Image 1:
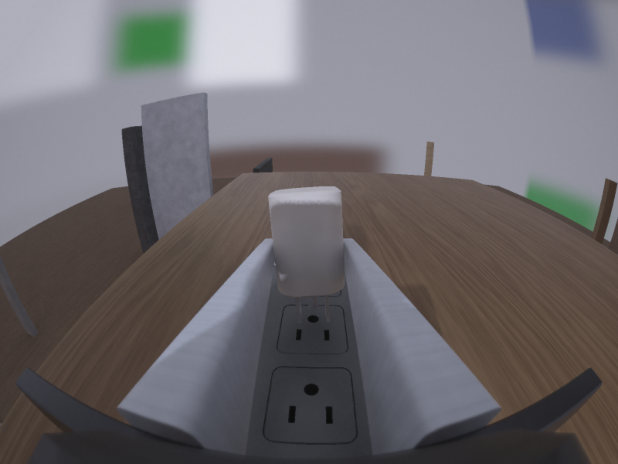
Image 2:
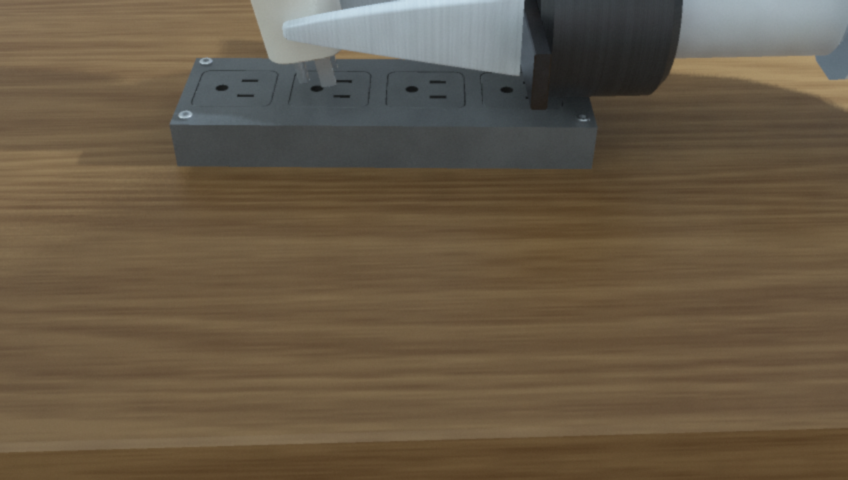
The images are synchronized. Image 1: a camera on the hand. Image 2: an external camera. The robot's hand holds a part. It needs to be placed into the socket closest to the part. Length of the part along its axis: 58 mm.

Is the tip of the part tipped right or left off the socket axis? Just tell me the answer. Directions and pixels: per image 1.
right
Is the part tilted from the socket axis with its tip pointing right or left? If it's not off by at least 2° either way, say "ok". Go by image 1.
right
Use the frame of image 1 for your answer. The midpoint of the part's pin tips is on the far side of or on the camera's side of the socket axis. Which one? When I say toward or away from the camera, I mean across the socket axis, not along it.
far side
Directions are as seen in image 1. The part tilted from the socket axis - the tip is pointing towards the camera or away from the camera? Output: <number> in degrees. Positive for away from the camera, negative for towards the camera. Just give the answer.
-10
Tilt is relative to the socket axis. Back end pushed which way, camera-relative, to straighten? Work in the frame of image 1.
Toward the camera.
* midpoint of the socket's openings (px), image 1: (312, 327)
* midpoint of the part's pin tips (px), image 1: (313, 313)
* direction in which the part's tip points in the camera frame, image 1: [0.07, 0.97, 0.23]
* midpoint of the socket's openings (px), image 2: (330, 88)
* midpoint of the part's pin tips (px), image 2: (318, 79)
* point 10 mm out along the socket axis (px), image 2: (329, 67)
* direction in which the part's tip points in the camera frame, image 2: [0.16, 0.72, 0.67]
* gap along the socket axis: 0.43 cm
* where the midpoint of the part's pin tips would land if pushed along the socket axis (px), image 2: (318, 88)
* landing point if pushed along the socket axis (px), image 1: (313, 320)
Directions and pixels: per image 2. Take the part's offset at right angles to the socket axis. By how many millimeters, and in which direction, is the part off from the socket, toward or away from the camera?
0.8 mm away from the camera
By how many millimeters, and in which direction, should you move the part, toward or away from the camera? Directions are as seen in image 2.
0.8 mm toward the camera
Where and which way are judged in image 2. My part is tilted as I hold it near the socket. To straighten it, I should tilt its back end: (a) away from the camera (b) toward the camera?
a
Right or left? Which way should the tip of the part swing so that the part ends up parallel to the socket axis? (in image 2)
left
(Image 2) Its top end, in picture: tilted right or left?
left
